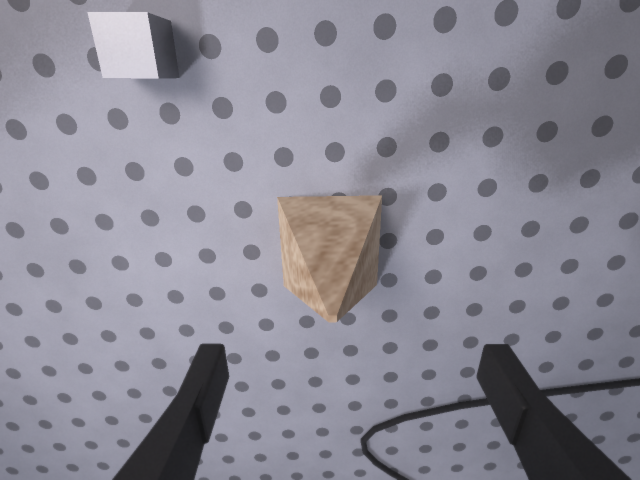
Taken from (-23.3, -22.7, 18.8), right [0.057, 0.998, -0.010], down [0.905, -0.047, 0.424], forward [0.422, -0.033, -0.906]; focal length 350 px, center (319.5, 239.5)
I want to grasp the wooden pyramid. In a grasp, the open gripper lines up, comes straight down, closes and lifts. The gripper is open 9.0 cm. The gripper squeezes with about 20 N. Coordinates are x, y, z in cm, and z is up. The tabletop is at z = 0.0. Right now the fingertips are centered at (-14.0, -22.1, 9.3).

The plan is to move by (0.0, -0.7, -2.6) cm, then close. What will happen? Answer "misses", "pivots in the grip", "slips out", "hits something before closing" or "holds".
holds

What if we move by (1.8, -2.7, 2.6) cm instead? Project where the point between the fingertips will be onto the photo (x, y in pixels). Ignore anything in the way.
(274, 468)

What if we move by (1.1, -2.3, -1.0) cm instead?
(294, 365)

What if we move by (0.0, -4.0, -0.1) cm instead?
(241, 362)

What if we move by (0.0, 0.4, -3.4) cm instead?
(356, 304)

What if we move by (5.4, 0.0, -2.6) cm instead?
(350, 406)

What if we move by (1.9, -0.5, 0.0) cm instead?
(339, 399)

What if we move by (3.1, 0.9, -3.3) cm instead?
(368, 359)
